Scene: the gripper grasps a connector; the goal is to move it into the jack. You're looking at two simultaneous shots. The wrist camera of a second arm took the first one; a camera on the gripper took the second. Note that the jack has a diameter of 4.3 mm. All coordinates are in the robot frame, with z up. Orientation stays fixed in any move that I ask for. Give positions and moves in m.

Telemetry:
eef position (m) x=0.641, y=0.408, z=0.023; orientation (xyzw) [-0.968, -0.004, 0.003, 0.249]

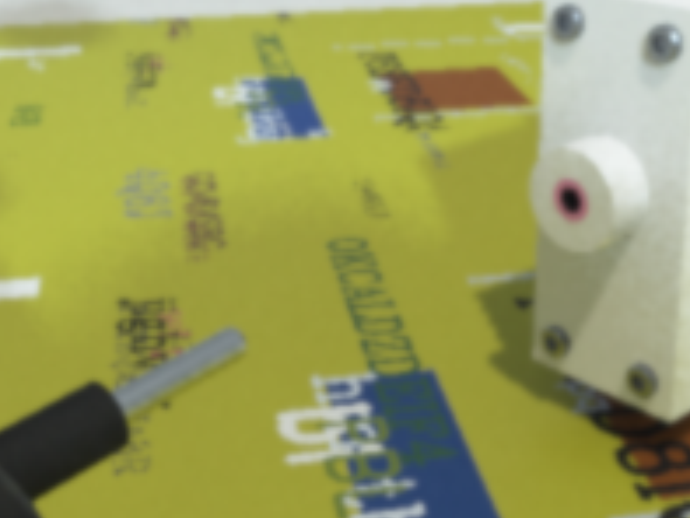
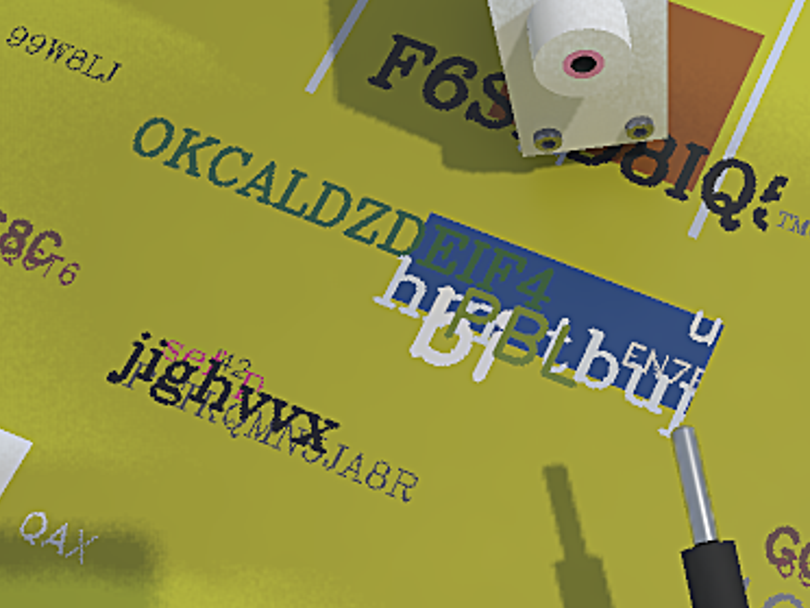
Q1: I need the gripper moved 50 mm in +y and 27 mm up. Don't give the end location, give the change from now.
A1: x=0.000, y=0.050, z=0.027
